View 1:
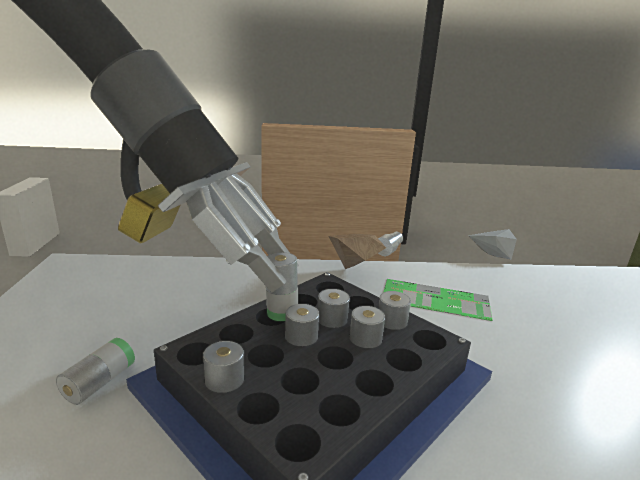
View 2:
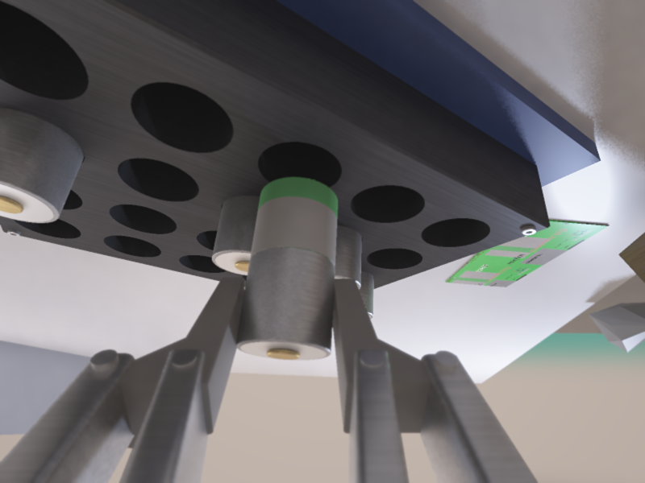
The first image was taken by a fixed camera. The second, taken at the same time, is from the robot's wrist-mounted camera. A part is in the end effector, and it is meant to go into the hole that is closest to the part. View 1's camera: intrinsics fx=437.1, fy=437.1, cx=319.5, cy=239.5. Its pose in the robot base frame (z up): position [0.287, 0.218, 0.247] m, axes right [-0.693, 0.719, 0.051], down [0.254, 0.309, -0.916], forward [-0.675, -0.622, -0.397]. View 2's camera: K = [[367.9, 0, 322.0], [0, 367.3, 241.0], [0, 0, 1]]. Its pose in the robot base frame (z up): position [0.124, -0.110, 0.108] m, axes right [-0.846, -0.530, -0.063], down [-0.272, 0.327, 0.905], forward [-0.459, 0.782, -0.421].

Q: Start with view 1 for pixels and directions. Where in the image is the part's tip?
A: (282,313)
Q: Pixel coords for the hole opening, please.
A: (271,316)
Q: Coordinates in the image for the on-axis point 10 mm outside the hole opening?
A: (271,306)
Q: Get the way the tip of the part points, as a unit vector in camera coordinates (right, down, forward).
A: [0.00, 0.92, 0.38]
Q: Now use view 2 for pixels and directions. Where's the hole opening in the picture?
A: (299,169)
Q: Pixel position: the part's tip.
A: (299,200)
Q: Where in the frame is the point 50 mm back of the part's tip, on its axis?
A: (283,351)
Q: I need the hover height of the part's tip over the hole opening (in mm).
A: 5.5 mm
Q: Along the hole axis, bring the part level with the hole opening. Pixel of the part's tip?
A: (300,186)
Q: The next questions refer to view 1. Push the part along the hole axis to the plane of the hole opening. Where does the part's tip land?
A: (282,318)
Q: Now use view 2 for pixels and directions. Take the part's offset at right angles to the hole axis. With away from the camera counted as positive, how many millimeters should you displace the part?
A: -9.7 mm
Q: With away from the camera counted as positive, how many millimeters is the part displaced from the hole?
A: 9.7 mm
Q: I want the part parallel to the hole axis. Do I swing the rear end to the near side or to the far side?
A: far side
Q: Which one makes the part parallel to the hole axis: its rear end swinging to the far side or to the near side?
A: far side
